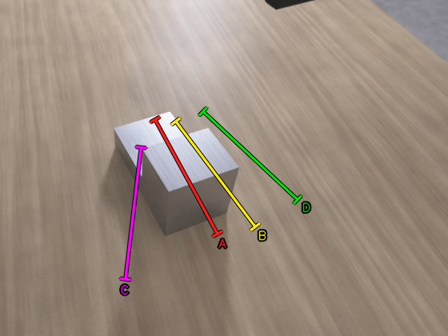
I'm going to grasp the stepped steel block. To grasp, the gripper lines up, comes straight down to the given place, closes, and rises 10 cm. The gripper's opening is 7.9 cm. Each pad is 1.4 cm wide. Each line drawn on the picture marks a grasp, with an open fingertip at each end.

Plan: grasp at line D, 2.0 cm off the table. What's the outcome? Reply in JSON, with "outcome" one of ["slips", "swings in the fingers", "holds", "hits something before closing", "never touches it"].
{"outcome": "never touches it"}
